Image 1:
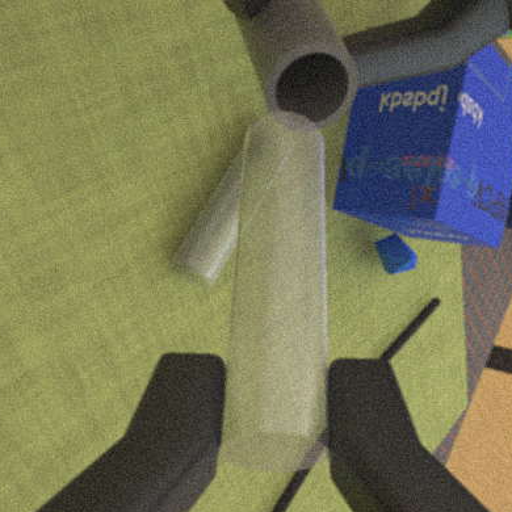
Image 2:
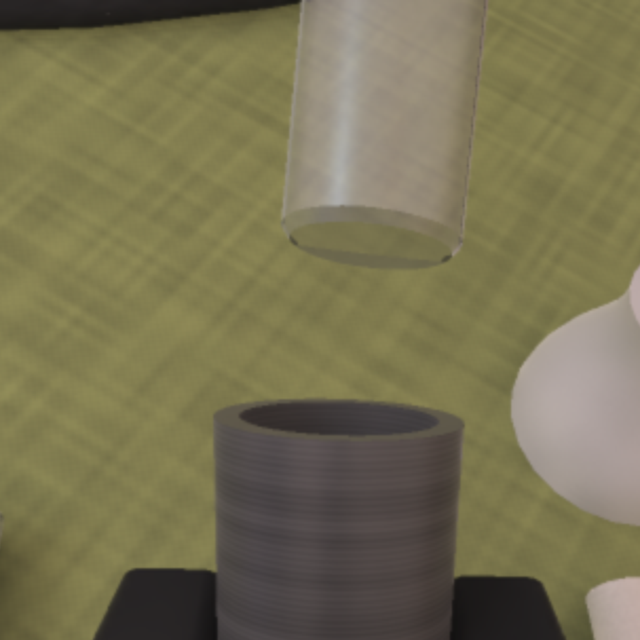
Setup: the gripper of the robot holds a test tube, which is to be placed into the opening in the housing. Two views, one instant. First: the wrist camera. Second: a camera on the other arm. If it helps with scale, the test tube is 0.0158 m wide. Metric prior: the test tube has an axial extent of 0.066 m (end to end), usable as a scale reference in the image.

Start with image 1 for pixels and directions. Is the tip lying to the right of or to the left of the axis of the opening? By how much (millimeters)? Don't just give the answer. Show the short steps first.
Tip at [284, 142], opening at [312, 90]
Gap along the axis ≈ 13.3 mm
Pushed straight in, it lands at [269, 102]
Its miss has a component of 44.2 px to the left
Scale that way ≈ 4.71 px/mm
Offset = 44.2 / 4.71 = 9.4 mm
Answer: left, 9.4 mm
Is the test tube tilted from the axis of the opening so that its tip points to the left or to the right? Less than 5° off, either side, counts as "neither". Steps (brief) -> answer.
Tip at [284, 142]
50 mm back along its center line: [277, 355]
If it were straight, that would be at [358, 341]
The difference has a component of 78.9 px to the left
At about 6.3 px/mm, that's 78.9 / 6.3 = 12.5 mm
Its rear end leans asin(12.5 / 50) = 14° that way, so its tip points to the right
Answer: right
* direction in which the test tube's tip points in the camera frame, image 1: [-0.01, -0.86, 0.51]
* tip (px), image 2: [370, 247]
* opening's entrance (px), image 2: [339, 417]
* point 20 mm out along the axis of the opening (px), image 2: [345, 151]
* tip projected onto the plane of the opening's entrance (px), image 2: [365, 401]
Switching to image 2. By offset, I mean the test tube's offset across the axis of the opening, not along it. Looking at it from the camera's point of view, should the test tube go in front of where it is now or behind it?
front
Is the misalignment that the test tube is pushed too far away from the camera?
Yes
